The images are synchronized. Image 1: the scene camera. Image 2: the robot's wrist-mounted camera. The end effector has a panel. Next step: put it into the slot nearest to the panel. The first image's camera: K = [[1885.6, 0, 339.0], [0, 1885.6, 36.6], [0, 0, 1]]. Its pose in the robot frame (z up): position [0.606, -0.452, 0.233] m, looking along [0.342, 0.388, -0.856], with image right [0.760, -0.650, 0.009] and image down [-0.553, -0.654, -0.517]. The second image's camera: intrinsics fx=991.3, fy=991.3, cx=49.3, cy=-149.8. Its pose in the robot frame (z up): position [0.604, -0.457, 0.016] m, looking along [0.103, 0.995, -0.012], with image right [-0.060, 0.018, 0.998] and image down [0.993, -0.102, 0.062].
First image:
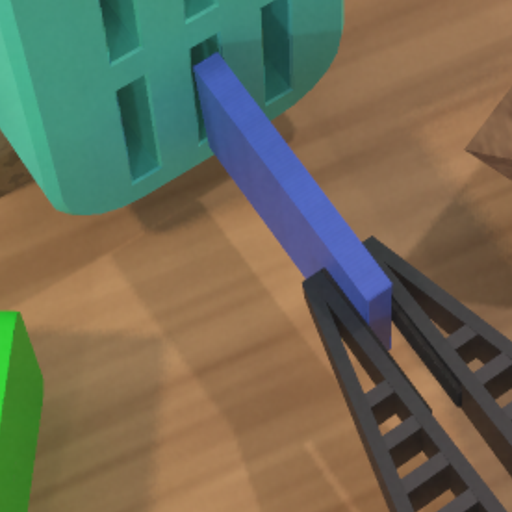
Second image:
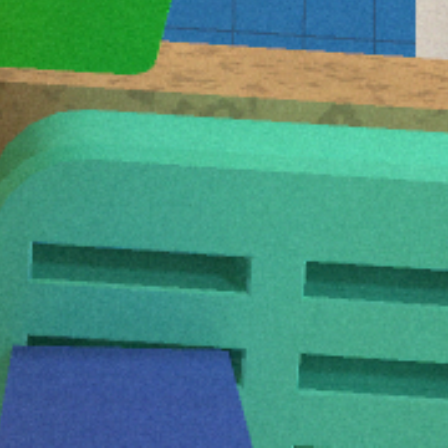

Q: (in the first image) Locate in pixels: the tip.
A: (212, 100)
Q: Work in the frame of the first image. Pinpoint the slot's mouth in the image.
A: (209, 90)
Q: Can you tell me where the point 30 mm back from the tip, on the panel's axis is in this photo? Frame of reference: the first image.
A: (349, 284)
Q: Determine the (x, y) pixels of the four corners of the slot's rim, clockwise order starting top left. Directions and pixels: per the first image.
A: (191, 49), (218, 33), (226, 128), (201, 143)
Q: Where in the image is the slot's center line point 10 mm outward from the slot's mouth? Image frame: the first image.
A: (253, 149)
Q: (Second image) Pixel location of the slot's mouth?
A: (133, 361)
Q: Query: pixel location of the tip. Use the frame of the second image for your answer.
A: (119, 362)
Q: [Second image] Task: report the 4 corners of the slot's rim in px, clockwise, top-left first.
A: (26, 336), (243, 351), (240, 386), (24, 371)
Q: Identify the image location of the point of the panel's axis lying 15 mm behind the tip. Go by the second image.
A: (123, 445)
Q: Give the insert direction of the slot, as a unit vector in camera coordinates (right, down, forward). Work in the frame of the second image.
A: [0.01, 0.00, 1.00]
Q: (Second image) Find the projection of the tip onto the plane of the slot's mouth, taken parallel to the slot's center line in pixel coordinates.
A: (119, 360)
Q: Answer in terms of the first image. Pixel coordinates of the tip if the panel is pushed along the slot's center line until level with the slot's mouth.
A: (209, 97)
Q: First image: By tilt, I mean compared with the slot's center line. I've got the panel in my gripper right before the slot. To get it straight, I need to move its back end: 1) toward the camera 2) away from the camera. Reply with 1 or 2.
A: 1
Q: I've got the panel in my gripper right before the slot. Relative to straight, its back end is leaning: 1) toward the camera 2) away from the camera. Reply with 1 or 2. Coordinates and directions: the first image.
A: 2
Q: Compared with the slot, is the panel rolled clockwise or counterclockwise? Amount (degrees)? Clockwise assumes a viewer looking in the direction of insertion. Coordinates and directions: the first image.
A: Counterclockwise, 4 degrees
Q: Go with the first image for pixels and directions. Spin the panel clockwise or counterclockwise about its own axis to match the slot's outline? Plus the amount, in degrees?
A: Clockwise, 4 degrees
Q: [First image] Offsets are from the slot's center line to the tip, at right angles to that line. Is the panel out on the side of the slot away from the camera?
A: Yes
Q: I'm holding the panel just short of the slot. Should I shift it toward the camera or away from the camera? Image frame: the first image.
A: I should shift it toward the camera.
